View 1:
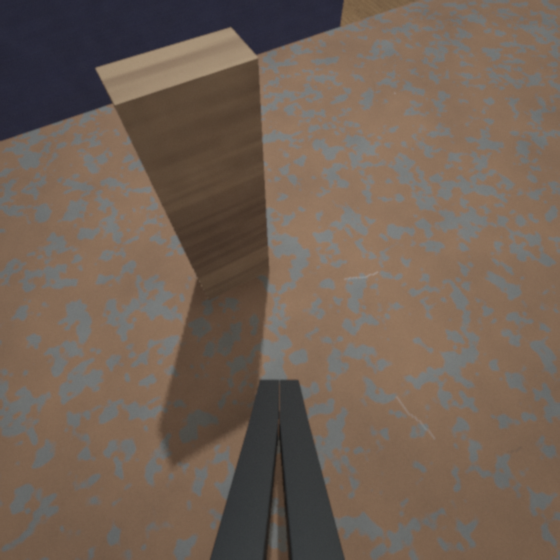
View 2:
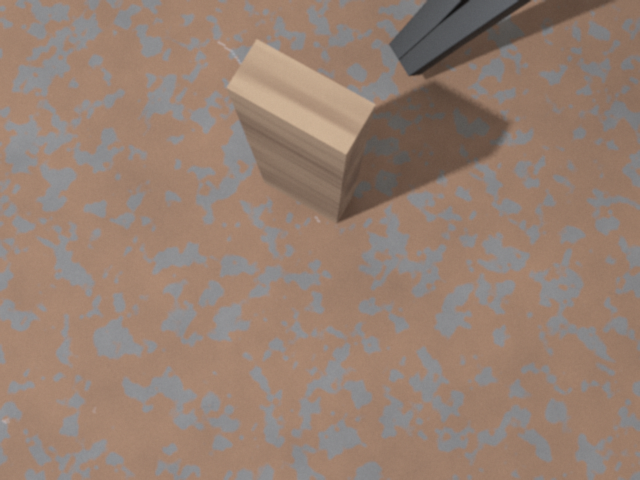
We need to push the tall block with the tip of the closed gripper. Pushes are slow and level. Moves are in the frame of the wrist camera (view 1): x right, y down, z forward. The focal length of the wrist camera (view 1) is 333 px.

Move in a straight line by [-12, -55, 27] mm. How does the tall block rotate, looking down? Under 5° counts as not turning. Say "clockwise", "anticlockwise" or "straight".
anticlockwise

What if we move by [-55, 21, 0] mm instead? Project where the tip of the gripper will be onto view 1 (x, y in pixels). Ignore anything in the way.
[138, 442]
